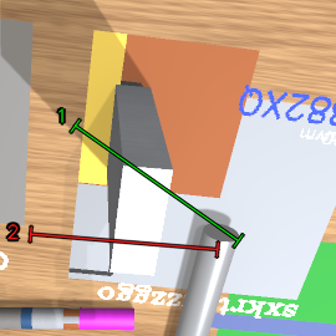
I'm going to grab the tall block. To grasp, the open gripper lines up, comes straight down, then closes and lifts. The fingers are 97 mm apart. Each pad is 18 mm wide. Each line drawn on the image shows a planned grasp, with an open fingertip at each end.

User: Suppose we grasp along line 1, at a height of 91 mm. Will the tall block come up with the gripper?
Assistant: Yes.
